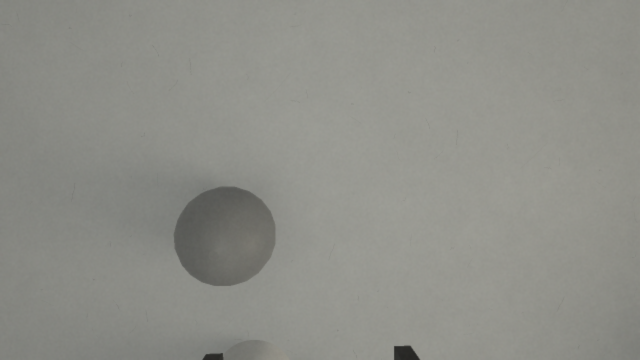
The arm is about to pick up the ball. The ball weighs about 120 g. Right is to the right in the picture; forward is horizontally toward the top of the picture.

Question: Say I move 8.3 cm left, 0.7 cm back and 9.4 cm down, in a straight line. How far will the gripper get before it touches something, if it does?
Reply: About 11.8 cm
